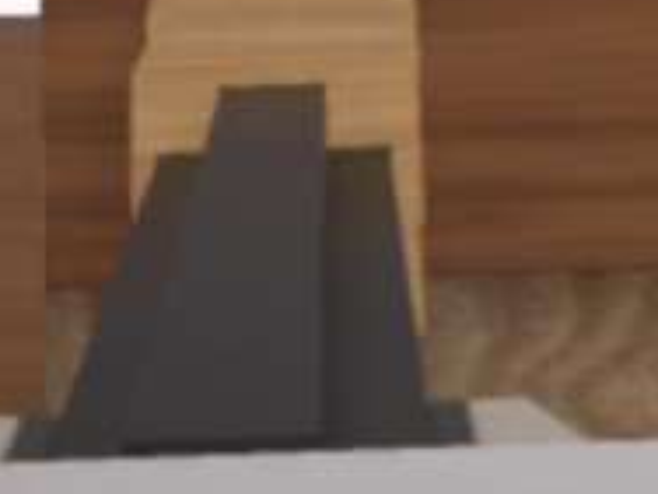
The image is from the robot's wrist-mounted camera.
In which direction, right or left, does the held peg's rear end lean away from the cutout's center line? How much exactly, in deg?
0°
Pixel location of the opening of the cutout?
(275, 204)
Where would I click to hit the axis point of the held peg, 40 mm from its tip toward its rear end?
(258, 378)
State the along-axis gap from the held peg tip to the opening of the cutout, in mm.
0.2 mm
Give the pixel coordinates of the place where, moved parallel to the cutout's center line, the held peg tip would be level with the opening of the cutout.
(275, 205)
